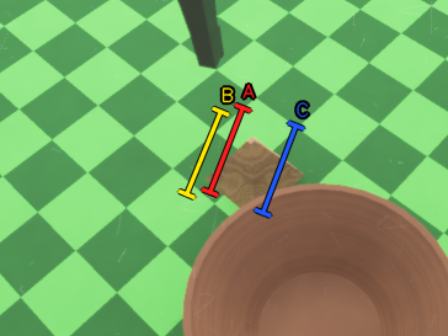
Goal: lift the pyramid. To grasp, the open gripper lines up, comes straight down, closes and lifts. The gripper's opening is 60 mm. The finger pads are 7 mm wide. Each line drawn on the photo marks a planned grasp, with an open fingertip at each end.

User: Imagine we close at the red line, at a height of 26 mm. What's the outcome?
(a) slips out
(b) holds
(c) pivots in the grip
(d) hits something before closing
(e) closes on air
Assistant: e
